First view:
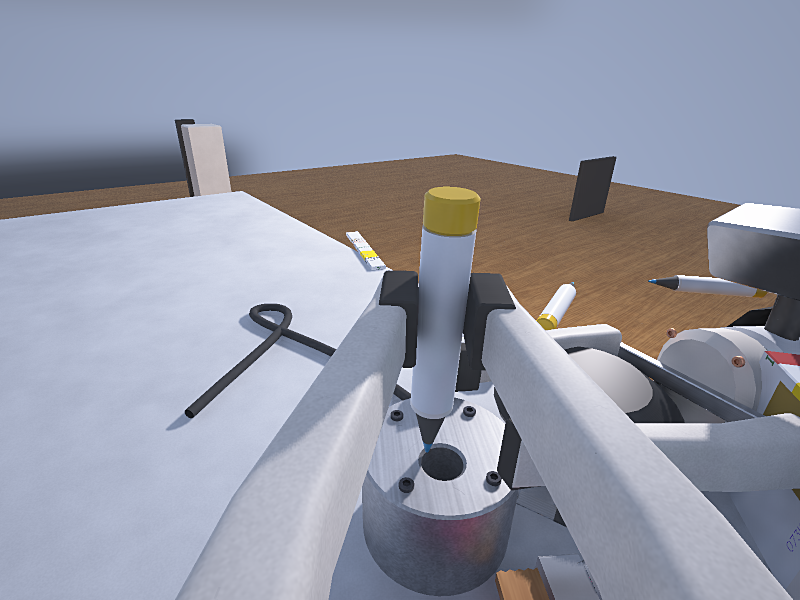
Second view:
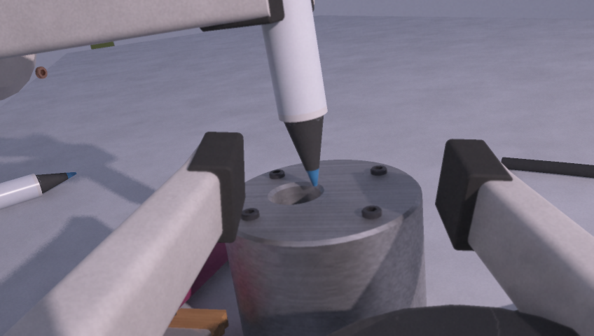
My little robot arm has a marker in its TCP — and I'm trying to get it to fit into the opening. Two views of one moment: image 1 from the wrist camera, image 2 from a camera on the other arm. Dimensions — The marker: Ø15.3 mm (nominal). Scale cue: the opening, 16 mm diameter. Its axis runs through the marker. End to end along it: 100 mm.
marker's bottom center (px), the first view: [426, 450]
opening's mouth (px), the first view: [442, 461]
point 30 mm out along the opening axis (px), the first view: [447, 398]
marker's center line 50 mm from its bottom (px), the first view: [437, 344]
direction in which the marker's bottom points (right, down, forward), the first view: [-0.04, 0.87, 0.48]
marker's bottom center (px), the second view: [315, 185]
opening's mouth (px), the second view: [295, 192]
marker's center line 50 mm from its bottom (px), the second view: [288, 29]
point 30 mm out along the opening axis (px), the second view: [283, 101]
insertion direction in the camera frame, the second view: [0.12, 0.93, 0.34]
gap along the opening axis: 0.2 mm
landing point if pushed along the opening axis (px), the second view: [315, 185]
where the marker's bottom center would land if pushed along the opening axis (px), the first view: [426, 451]
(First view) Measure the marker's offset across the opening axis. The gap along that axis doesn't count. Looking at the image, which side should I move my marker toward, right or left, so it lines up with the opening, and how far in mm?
Right, 6.1 mm
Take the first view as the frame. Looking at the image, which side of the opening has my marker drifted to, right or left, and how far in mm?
Left, 6.1 mm
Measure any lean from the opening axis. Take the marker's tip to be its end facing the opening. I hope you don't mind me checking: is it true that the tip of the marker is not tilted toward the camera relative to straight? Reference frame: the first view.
Yes
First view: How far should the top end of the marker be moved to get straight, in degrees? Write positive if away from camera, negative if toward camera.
+2°
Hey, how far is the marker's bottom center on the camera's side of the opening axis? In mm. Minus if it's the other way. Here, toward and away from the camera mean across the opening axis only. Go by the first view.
-4.1
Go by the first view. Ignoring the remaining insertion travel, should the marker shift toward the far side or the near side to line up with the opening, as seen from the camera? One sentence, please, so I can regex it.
It should shift toward the near side.
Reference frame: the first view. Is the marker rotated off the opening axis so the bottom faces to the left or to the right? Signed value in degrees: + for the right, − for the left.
-2
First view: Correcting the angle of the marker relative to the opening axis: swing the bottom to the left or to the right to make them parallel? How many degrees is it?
right, 2°
